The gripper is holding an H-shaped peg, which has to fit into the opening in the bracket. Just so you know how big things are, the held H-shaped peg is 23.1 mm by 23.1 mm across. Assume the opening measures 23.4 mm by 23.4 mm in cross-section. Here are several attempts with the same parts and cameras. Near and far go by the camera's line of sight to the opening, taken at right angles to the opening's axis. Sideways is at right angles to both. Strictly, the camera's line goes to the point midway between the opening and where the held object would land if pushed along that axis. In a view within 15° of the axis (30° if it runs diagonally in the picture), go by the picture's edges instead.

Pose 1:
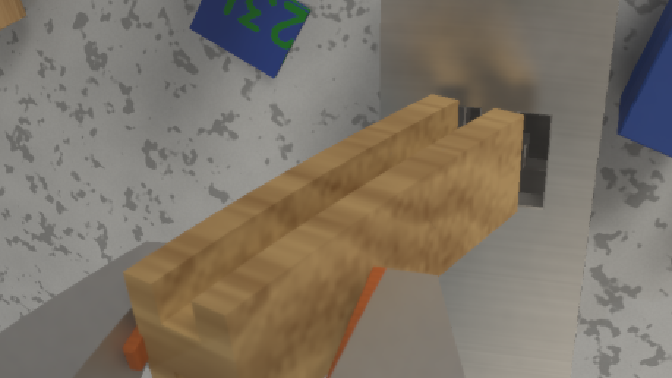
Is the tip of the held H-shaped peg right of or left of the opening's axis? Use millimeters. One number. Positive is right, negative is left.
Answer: -5
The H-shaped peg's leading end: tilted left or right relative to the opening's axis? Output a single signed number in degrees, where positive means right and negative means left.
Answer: +19
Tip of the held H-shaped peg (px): [474, 152]
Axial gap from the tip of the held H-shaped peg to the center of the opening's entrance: 8 mm

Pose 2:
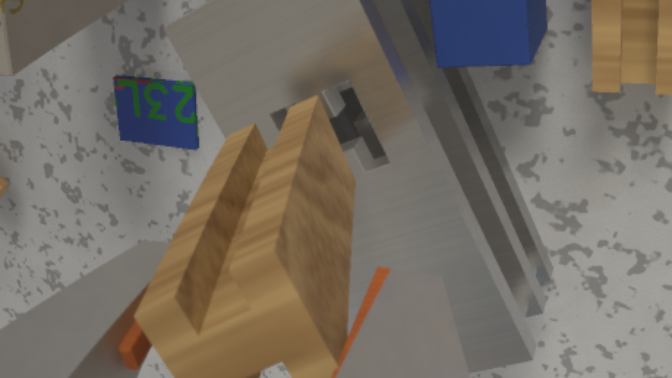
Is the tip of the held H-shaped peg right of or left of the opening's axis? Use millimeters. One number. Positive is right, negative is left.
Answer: -4
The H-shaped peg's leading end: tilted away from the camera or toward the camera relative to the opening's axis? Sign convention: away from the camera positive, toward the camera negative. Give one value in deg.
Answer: +19
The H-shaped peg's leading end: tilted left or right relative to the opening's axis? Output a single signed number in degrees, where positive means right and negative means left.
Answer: -8
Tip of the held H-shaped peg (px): [292, 157]
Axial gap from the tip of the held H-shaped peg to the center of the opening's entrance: 13 mm

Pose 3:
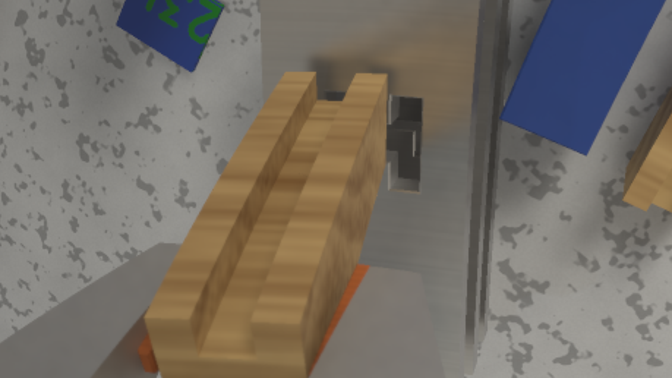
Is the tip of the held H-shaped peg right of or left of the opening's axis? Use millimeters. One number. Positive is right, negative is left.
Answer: -6
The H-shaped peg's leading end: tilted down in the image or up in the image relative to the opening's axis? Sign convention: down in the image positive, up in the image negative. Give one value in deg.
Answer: -7
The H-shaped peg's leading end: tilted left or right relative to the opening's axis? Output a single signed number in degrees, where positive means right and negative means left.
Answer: -8
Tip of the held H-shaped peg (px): [336, 118]
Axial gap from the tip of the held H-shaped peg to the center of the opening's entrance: 4 mm
